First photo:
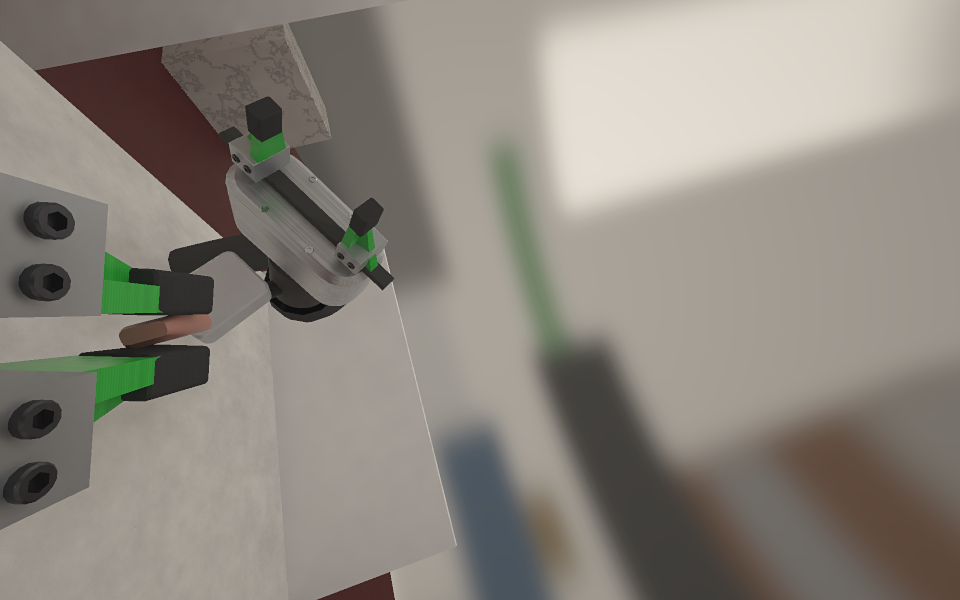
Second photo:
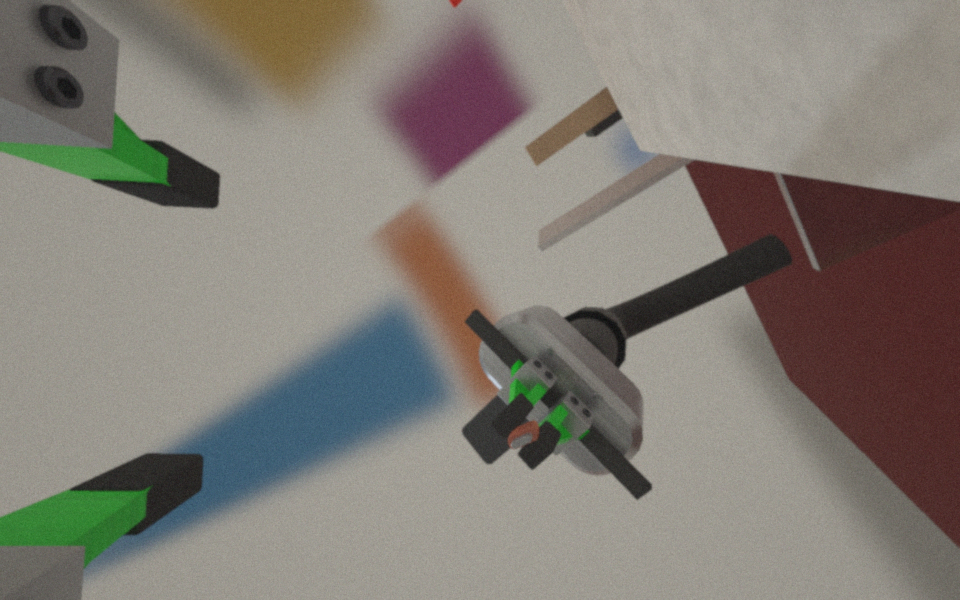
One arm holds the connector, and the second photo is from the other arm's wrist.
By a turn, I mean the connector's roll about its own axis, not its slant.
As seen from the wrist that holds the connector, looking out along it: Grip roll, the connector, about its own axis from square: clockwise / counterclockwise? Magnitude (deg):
Counterclockwise, 20°
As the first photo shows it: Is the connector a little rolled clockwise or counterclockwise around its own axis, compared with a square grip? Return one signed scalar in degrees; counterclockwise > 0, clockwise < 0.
20
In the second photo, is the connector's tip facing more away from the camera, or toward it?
Toward
